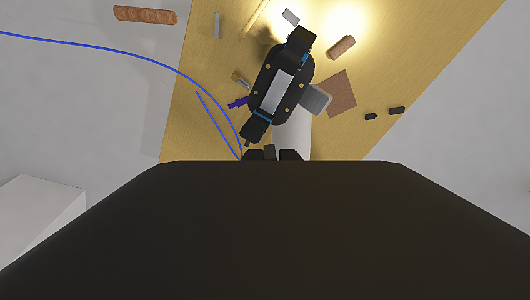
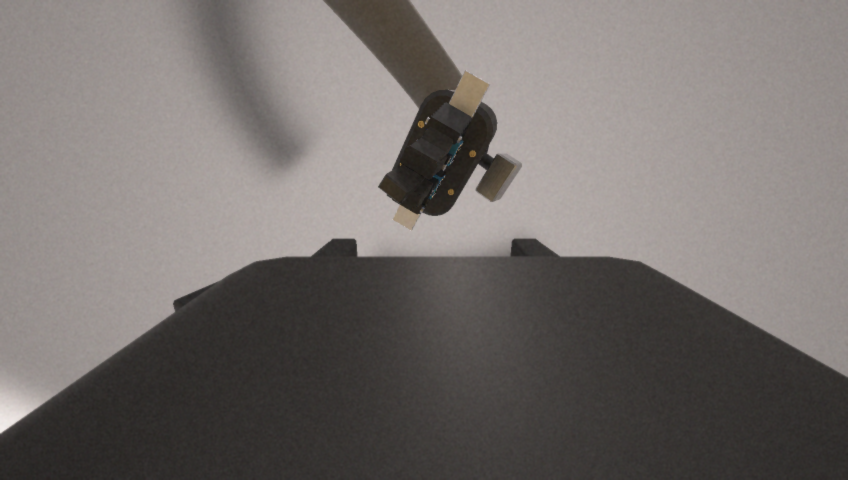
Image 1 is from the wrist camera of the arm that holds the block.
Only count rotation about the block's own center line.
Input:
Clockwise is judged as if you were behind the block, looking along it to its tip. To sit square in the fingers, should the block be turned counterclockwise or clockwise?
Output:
Clockwise

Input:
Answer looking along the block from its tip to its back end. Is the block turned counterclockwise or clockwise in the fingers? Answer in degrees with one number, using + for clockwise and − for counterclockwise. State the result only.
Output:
8

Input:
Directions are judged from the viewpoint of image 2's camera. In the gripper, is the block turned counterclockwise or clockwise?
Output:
Clockwise

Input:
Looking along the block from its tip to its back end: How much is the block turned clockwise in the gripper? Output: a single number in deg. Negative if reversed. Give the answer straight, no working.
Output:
8
